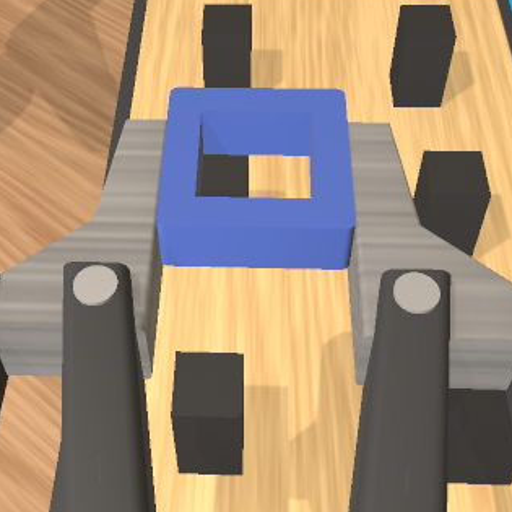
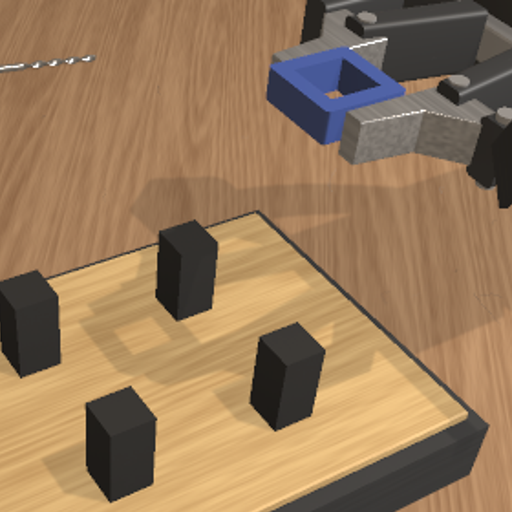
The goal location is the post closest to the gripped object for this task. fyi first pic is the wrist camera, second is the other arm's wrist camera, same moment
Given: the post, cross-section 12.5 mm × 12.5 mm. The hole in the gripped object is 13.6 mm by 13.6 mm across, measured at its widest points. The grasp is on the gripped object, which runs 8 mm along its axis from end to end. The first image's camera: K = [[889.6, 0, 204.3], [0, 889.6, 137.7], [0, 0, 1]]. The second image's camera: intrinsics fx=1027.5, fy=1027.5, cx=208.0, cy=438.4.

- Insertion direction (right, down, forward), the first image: [0.03, 0.68, 0.73]
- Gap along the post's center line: 60.7 mm
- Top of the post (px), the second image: [292, 343]
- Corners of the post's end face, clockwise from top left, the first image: [175, 351], [244, 353], [242, 417], [170, 415]
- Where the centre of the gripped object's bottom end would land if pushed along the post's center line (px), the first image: [252, 418]
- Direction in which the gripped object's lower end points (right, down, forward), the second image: [-0.08, 0.67, 0.73]
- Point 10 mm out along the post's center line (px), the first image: [206, 355]
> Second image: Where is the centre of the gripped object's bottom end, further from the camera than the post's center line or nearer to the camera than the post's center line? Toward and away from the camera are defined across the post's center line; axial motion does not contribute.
Further
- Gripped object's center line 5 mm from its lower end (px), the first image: [256, 169]
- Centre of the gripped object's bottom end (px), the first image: [255, 196]
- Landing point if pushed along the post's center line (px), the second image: [293, 317]
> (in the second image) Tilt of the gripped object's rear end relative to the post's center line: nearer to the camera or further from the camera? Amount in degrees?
0 deg
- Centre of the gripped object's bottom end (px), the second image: [331, 111]
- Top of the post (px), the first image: [208, 383]
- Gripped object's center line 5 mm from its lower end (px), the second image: [335, 90]
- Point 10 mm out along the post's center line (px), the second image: [297, 313]
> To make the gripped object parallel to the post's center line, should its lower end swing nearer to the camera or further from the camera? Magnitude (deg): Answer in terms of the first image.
0 deg
